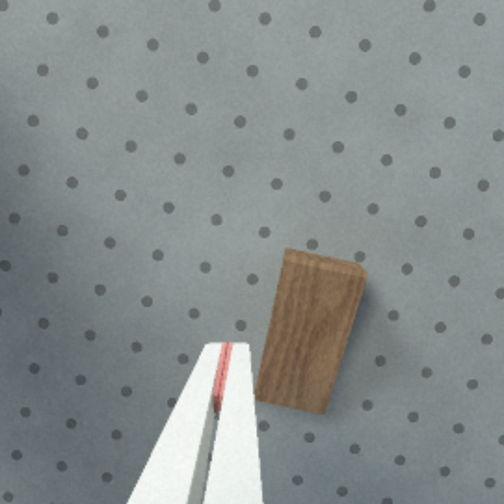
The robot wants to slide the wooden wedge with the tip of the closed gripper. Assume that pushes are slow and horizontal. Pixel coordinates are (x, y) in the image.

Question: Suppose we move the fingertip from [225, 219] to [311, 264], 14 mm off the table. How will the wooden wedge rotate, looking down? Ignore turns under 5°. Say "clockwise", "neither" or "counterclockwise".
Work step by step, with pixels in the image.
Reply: In the image, it goes mostly right.
The center of mass is at [310, 316].
The push's line passes above the center of mass.
Pushing right, above the center of mass, turns it clockwise.
Answer: clockwise
